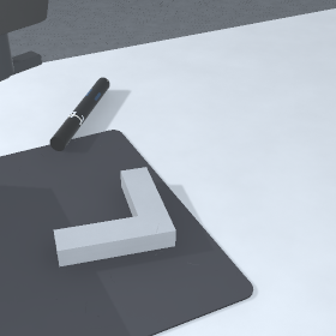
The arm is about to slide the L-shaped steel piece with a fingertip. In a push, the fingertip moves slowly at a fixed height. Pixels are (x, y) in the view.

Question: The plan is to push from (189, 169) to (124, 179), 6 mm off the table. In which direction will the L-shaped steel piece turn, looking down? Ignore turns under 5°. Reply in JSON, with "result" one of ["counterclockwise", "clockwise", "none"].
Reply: {"result": "counterclockwise"}
